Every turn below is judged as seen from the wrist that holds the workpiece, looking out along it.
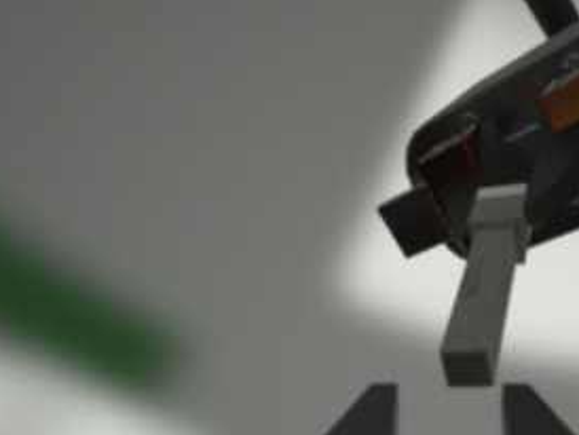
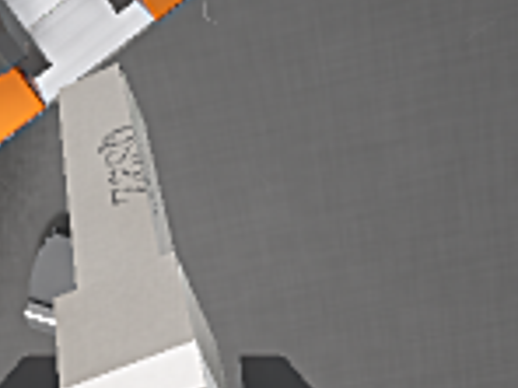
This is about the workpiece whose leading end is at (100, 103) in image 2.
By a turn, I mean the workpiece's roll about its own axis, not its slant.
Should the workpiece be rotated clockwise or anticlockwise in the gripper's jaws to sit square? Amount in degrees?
clockwise, 21°

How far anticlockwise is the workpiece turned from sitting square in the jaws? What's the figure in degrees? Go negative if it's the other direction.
21
